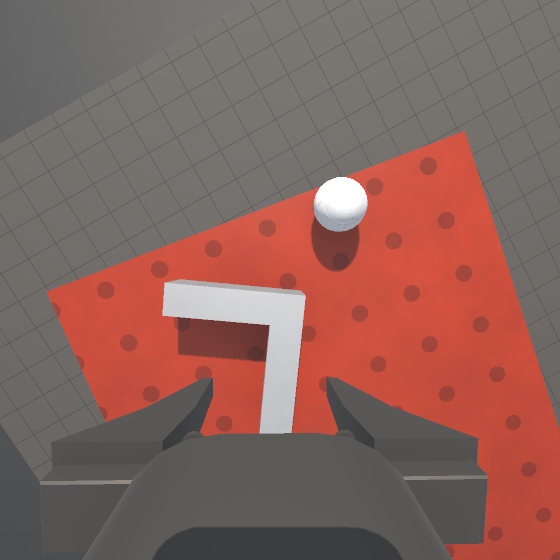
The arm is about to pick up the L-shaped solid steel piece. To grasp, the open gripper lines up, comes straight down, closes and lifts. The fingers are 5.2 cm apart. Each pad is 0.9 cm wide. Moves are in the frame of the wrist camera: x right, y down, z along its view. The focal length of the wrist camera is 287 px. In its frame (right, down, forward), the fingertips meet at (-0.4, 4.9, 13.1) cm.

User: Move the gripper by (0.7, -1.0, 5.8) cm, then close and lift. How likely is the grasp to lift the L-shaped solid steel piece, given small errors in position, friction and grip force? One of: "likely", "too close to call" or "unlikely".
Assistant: too close to call

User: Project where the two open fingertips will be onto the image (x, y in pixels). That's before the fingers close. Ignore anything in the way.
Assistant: (244, 338) and (323, 338)
